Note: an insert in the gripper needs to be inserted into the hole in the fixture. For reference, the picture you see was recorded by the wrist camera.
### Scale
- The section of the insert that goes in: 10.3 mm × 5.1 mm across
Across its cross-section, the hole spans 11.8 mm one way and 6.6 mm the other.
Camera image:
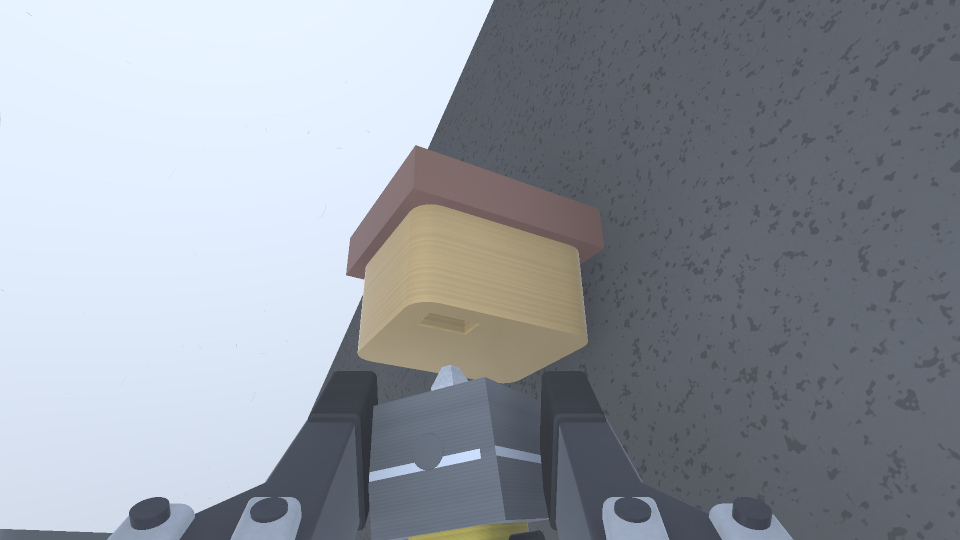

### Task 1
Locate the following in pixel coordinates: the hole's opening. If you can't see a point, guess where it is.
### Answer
(448, 324)
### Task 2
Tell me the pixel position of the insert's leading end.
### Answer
(450, 367)
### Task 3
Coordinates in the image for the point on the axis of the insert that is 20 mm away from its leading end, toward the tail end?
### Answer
(462, 463)
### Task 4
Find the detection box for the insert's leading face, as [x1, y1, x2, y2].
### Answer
[441, 364, 459, 370]
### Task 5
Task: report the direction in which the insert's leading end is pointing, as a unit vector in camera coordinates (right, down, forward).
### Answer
[-0.13, -0.89, 0.43]
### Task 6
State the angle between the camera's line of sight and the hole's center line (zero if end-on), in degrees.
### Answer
66°
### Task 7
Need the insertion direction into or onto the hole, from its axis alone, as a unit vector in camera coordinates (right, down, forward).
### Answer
[0.00, -0.87, 0.49]
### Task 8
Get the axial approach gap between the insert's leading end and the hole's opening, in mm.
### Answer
10.5 mm
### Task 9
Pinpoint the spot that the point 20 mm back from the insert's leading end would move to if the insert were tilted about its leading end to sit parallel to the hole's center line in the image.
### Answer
(449, 463)
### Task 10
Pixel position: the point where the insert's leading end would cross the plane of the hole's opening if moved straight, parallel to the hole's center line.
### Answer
(451, 323)
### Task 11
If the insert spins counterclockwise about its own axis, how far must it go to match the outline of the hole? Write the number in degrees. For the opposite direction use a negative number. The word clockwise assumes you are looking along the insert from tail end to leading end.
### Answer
35
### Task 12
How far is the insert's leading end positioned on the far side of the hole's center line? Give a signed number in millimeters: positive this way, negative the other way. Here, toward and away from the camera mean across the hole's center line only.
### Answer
-0.7
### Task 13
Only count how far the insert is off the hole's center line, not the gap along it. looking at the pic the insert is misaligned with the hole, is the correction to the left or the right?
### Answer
to the left
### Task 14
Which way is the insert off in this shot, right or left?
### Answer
It's off to the right.
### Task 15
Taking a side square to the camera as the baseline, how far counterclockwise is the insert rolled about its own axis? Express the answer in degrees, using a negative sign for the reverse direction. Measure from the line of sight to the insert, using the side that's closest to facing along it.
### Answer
26
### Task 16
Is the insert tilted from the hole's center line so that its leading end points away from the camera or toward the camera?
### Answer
Toward
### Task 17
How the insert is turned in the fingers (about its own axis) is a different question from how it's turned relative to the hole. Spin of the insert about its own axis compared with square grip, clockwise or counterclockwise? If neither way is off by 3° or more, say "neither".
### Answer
Counterclockwise
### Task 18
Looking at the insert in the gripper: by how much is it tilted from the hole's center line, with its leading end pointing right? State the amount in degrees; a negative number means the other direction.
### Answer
-8
